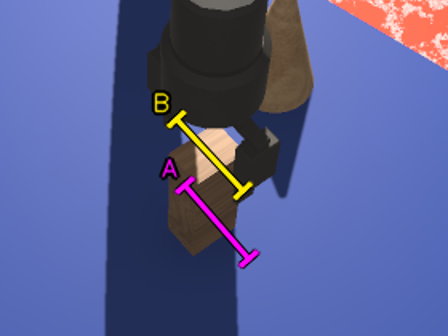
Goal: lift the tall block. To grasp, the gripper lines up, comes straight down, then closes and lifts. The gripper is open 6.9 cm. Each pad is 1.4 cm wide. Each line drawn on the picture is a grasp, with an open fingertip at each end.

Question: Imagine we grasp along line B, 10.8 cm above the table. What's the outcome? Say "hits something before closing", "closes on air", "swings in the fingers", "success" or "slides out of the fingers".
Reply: closes on air
